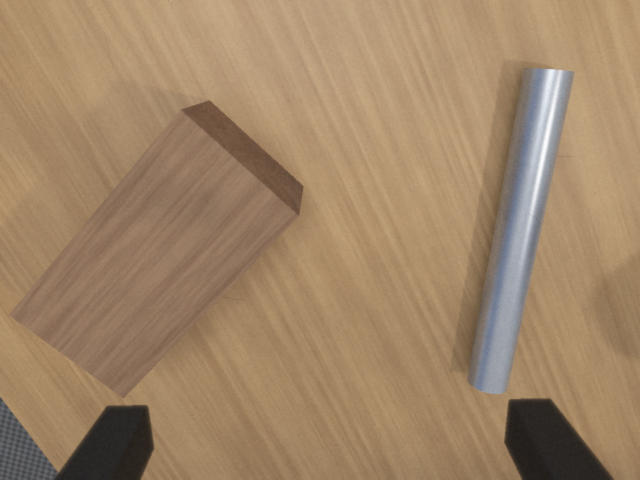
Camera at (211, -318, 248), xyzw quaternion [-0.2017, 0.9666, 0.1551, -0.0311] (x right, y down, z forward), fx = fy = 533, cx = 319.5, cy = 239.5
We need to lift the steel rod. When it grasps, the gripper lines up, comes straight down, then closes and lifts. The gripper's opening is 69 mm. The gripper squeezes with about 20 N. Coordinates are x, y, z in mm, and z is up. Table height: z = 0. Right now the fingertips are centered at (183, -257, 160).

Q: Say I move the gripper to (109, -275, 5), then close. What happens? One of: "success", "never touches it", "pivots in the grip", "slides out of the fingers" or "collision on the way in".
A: success

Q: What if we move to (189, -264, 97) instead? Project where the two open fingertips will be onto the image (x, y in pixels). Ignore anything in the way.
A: (203, 268) and (431, 263)

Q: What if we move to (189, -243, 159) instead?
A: (101, 466) and (439, 460)

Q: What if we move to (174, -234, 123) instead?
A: (195, 416) and (446, 412)

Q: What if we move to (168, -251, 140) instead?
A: (230, 413) and (520, 408)

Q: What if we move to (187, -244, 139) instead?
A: (145, 406) and (434, 402)

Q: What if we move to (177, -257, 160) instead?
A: (179, 438) and (532, 432)
